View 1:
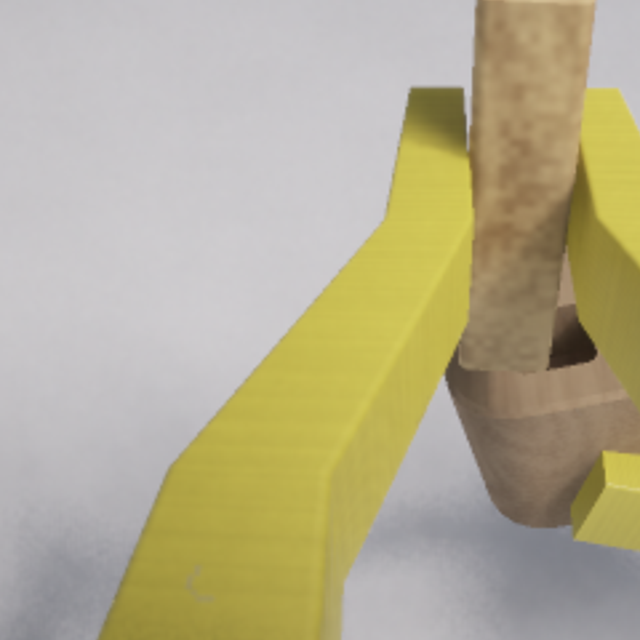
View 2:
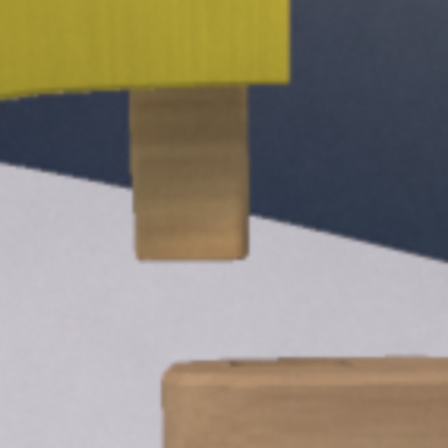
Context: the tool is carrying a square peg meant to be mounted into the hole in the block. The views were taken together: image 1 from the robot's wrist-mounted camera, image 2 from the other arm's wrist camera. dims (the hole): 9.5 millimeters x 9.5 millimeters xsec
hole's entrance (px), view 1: (553,337)
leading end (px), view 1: (503,339)
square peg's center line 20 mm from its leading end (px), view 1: (517,195)
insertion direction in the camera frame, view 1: [0.24, 0.80, 0.54]
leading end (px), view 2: (194,250)
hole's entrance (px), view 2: (289,363)
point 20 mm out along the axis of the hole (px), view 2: (284,121)
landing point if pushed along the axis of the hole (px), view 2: (196,363)
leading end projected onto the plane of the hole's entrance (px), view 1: (520,393)

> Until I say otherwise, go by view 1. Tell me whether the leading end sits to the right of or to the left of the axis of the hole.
left

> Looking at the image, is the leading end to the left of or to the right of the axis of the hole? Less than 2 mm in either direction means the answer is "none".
left

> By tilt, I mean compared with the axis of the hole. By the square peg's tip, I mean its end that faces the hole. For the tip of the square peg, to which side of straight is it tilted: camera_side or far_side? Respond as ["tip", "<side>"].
["tip", "far_side"]

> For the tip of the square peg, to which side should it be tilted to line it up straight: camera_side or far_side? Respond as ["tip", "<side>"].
["tip", "camera_side"]

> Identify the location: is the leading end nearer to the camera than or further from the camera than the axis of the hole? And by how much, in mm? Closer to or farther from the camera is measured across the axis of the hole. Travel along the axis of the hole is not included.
6.9 mm nearer

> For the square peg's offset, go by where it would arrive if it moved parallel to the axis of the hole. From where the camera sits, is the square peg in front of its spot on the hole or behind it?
in front

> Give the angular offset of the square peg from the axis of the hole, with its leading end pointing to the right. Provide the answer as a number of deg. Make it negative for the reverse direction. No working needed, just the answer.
-15
